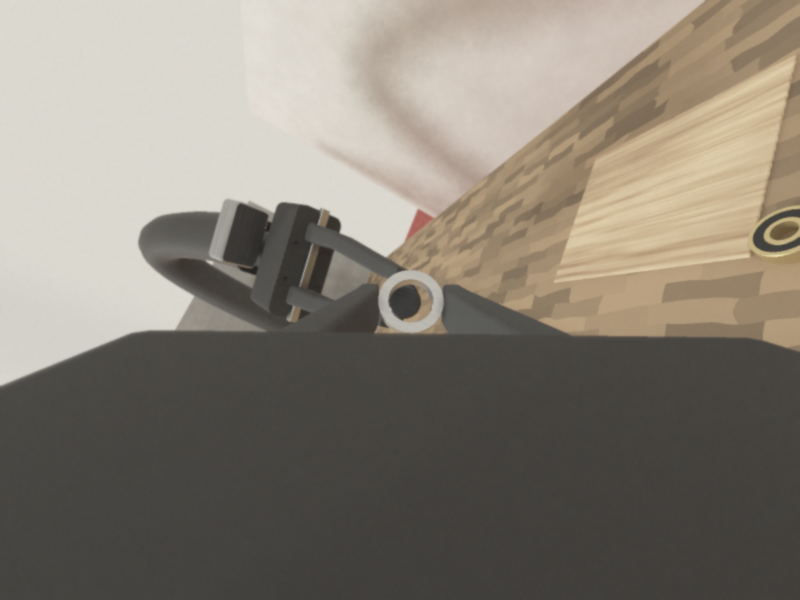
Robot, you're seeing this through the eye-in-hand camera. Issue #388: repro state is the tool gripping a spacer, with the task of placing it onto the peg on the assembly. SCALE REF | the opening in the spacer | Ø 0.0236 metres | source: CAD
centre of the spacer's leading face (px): (410, 305)
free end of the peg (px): (404, 302)
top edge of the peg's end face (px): (404, 287)
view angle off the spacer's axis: 17.3 deg
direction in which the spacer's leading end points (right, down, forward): [-0.01, 0.31, 0.95]
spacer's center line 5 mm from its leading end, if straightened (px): (411, 305)
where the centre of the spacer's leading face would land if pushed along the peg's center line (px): (404, 299)

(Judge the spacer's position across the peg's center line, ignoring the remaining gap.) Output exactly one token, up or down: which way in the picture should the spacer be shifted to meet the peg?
down

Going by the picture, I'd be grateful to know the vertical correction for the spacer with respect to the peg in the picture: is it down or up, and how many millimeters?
Down, 1.8 mm

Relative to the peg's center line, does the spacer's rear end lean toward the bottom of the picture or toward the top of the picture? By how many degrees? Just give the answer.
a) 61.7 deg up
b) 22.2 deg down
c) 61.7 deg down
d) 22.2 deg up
d

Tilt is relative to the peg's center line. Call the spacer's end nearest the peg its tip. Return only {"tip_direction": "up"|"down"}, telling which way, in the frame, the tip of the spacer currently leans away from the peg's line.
{"tip_direction": "down"}
